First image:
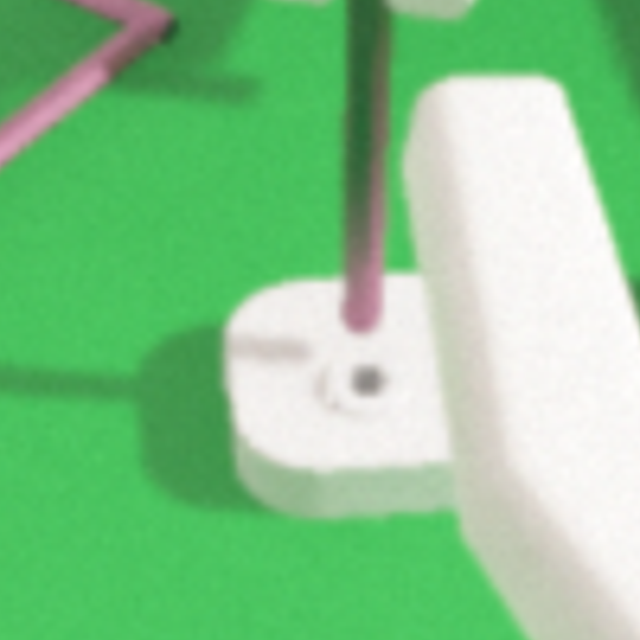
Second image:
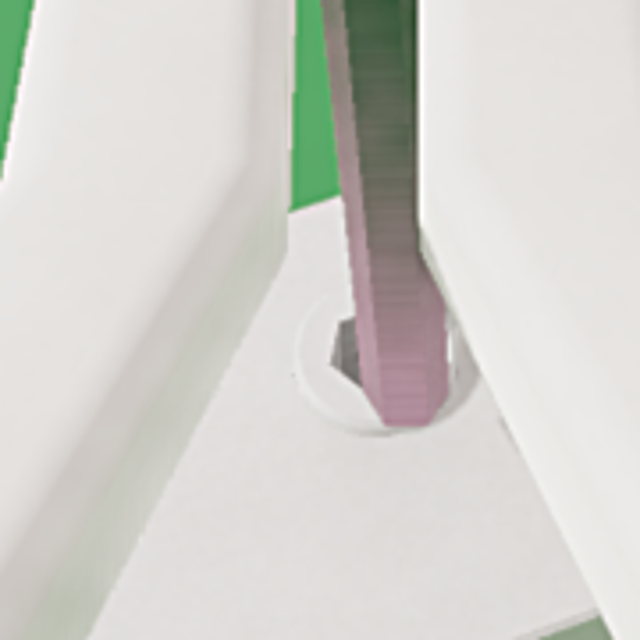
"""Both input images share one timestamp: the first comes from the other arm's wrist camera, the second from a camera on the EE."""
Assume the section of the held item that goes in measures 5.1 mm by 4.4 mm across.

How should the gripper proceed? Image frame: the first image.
Roll the held item 20 degrees anticlockwise, as seen from its back end. Move the held item 0.8 mm to the right and 5.3 mm nearer to the camera. Then push it straight in.
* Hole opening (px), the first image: [367, 380]
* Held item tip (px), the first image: [361, 324]
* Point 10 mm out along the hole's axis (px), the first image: [368, 321]
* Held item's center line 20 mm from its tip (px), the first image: [364, 202]
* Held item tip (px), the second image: [406, 394]
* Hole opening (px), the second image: [375, 349]
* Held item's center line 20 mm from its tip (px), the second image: [392, 221]
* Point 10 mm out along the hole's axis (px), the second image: [370, 270]
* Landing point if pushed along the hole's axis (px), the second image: [408, 425]
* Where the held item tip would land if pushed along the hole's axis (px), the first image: [361, 348]
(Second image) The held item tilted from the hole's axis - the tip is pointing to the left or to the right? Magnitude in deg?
1 degree right
